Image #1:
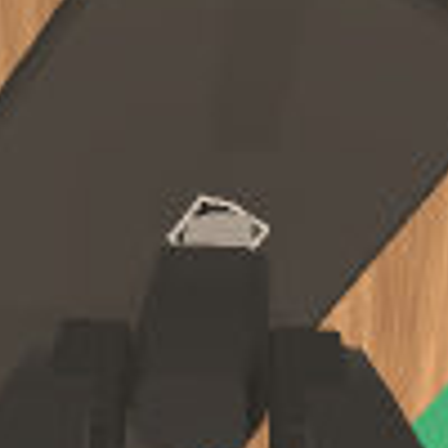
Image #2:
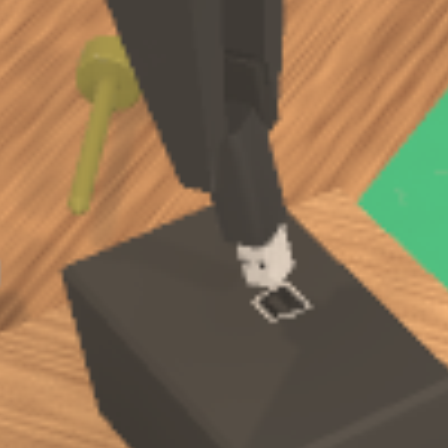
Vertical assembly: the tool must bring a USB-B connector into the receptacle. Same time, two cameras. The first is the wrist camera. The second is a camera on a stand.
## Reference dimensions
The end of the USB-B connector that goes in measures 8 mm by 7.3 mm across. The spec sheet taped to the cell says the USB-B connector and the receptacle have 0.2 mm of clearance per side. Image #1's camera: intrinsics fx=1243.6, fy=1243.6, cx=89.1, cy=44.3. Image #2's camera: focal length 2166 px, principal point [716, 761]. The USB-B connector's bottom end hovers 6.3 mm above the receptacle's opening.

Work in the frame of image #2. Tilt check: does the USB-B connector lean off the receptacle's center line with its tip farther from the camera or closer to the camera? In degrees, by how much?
1° farther

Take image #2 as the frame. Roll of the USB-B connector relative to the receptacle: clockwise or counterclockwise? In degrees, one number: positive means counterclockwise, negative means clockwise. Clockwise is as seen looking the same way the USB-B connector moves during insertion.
+34

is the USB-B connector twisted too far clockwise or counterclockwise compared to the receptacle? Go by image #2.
counterclockwise

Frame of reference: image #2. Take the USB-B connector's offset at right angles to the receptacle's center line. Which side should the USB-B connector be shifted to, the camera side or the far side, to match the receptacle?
The camera side, 1.5 mm.

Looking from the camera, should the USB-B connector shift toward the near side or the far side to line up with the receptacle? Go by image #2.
Near side

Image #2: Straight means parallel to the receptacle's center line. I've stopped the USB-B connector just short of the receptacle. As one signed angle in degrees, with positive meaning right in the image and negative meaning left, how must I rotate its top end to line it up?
4°

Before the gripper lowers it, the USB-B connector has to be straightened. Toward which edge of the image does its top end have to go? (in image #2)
Right
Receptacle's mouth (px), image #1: [215, 237]
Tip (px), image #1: [219, 244]
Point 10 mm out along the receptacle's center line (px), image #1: [214, 275]
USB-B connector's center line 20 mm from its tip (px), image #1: [206, 322]
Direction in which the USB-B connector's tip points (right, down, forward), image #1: [0.16, -0.23, 0.96]
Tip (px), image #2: [267, 274]
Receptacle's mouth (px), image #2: [280, 302]
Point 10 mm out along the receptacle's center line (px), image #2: [273, 263]
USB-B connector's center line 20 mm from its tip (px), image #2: [246, 194]
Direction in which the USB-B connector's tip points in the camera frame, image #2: [0.03, 0.59, 0.81]
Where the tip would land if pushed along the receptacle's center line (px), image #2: [272, 299]
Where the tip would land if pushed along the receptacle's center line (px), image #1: [220, 221]

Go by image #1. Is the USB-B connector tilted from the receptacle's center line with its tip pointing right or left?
Right

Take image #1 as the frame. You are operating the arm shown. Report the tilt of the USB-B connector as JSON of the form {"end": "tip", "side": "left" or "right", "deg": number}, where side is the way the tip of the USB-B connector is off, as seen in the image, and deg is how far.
{"end": "tip", "side": "right", "deg": 3}
